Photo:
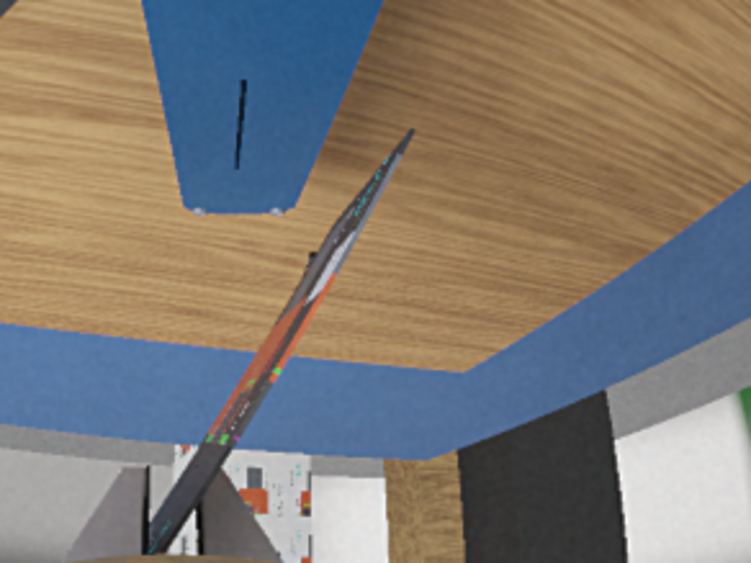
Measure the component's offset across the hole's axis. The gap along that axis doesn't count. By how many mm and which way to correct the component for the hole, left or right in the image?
28.0 mm left
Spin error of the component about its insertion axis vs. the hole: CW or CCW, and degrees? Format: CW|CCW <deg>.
CW 3.9
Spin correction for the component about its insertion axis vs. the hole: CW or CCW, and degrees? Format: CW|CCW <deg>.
CCW 3.9
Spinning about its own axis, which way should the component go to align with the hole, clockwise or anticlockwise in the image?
It should go anticlockwise.
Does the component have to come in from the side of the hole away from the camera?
No
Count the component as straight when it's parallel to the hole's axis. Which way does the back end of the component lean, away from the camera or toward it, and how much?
Toward the camera, 12.6 degrees.
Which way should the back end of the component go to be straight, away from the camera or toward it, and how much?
Away from the camera, 12.6 degrees.
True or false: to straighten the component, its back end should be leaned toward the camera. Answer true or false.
false
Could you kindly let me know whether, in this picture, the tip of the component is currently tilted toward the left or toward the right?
The tip is tilted toward the right.
